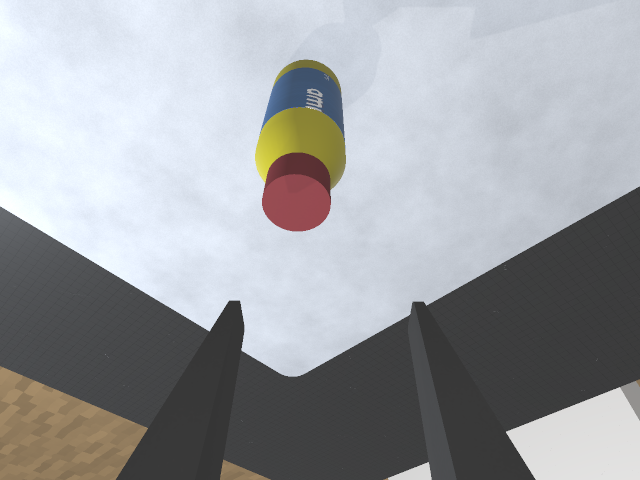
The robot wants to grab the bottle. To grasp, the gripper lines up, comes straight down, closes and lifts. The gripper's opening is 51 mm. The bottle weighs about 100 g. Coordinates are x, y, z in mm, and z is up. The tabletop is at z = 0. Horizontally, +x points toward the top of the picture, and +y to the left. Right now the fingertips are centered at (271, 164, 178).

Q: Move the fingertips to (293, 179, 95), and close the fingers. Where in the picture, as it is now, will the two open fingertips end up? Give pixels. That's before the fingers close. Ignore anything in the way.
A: (231, 127) and (352, 127)

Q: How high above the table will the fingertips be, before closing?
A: 95 mm

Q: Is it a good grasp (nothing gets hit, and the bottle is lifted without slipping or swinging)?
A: No

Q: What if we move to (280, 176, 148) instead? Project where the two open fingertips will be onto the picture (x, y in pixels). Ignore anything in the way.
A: (218, 228) and (366, 228)

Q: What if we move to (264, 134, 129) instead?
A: (337, 232) and (464, 233)

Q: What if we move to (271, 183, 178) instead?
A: (183, 312) and (350, 313)
